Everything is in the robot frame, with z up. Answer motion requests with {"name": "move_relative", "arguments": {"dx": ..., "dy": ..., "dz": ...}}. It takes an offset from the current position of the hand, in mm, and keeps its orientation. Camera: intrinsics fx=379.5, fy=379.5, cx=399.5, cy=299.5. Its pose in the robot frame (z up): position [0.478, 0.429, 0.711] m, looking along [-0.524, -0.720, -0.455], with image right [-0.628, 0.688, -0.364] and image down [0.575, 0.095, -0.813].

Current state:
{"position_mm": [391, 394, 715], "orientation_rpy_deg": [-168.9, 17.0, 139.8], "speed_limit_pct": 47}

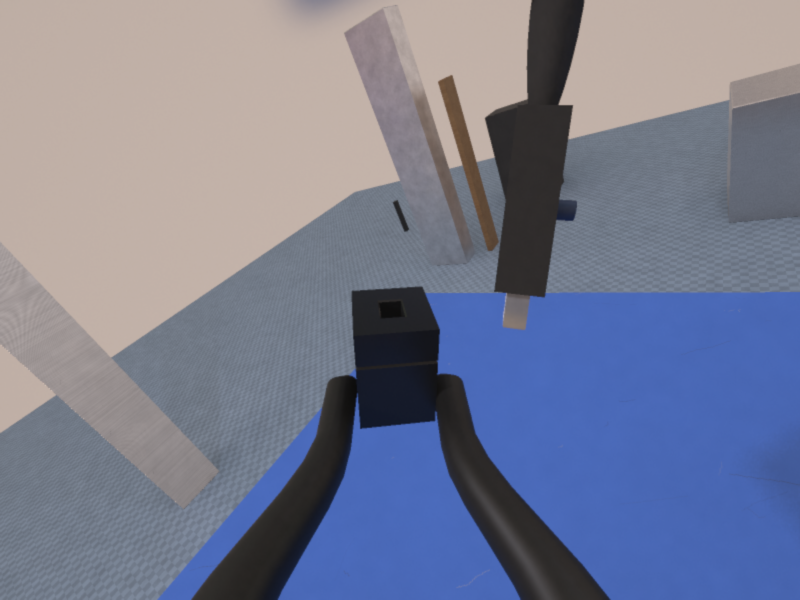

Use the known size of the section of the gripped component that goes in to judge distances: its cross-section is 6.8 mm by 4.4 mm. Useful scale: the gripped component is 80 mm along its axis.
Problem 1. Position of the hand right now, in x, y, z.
[391, 394, 715]
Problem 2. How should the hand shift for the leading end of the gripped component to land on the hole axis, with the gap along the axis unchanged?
{"name": "move_relative", "arguments": {"dx": 9, "dy": -24, "dz": 9}}
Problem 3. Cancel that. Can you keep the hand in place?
{"name": "move_relative", "arguments": {"dx": 0, "dy": 0, "dz": 0}}
